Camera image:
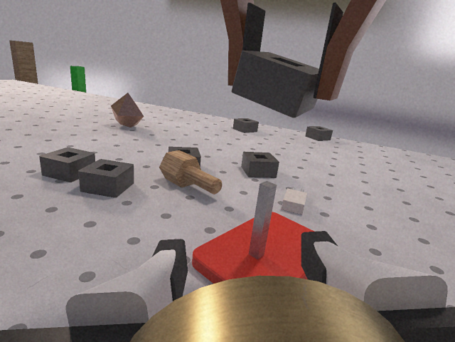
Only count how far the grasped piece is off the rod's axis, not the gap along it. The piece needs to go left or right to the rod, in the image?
Right
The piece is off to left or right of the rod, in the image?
Left
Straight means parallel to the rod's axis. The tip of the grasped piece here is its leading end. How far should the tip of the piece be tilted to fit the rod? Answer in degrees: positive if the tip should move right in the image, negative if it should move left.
+9.9°
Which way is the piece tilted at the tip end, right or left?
Left
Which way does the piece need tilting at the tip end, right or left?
Right
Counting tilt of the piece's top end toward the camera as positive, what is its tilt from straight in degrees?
6.8°
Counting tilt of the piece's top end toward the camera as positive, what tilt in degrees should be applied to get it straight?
-6.8°
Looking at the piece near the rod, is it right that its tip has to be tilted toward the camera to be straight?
Yes
